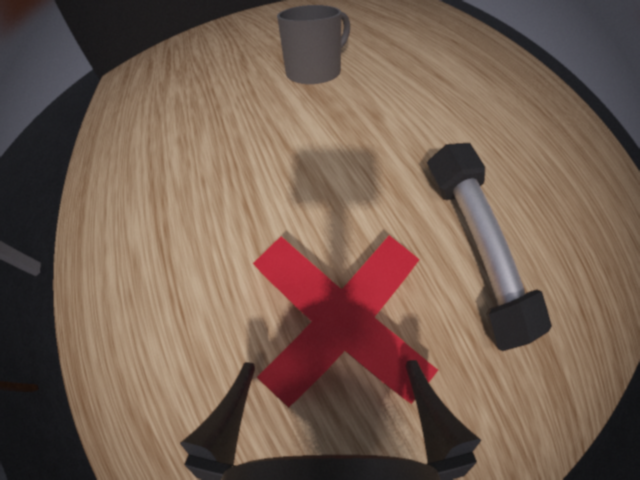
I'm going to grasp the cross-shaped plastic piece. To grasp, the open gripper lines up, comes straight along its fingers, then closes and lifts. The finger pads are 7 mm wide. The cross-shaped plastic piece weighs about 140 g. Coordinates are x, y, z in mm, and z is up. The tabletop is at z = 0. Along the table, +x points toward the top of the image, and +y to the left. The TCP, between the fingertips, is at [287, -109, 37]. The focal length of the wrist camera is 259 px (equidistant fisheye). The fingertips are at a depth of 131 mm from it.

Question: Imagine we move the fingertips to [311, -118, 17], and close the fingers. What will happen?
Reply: It slips out of the fingers as they lift.
